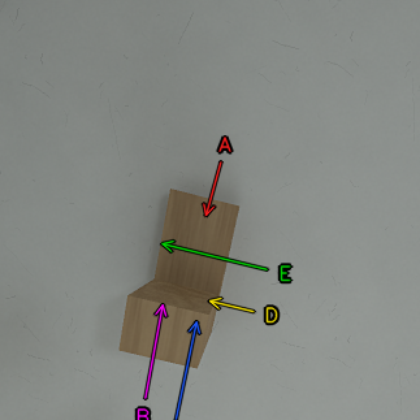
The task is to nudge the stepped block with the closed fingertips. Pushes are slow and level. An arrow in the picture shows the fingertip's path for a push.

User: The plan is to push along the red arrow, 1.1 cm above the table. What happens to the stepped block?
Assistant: It slides along with almost no turn.
